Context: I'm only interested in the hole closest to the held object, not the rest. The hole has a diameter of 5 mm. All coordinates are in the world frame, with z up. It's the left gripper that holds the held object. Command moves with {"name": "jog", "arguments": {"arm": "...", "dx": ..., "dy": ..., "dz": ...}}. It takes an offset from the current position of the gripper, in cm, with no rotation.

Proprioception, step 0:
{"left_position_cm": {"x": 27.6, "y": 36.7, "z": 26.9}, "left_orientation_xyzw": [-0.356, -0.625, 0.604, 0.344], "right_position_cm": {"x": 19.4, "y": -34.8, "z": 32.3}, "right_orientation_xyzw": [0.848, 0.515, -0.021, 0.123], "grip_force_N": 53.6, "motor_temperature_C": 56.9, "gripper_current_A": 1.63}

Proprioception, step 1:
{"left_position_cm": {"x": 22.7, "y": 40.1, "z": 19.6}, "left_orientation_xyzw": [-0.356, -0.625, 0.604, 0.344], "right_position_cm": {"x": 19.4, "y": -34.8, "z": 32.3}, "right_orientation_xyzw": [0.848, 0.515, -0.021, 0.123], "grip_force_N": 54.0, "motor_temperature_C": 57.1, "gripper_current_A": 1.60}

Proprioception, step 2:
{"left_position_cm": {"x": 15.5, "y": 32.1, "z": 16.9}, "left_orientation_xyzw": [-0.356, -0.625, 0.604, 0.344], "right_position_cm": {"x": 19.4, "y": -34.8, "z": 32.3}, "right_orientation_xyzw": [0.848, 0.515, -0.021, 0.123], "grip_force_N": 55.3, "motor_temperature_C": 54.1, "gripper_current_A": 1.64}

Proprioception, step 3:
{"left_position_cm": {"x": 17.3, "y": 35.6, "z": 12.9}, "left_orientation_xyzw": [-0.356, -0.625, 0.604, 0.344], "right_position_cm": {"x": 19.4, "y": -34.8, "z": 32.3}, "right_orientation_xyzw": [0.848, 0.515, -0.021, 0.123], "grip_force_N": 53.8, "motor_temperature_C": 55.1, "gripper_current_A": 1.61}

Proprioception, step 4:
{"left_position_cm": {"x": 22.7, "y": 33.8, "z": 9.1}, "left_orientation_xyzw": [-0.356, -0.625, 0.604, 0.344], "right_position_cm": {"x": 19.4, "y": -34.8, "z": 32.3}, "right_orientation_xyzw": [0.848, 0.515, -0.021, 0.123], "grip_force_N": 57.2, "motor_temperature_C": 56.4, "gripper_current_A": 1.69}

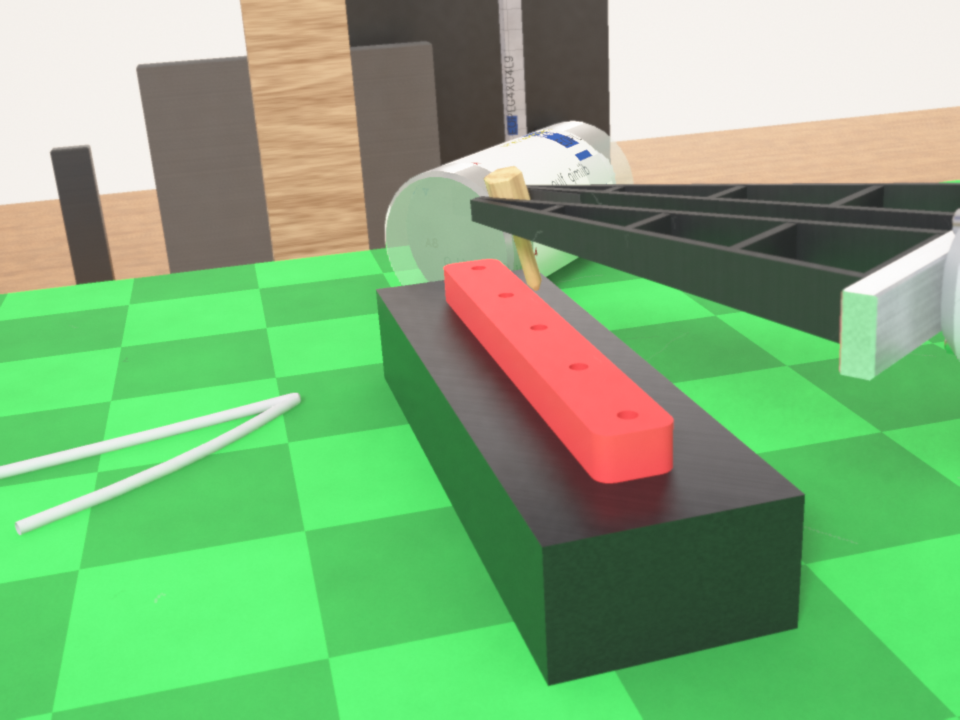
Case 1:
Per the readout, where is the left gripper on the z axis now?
9.1 cm
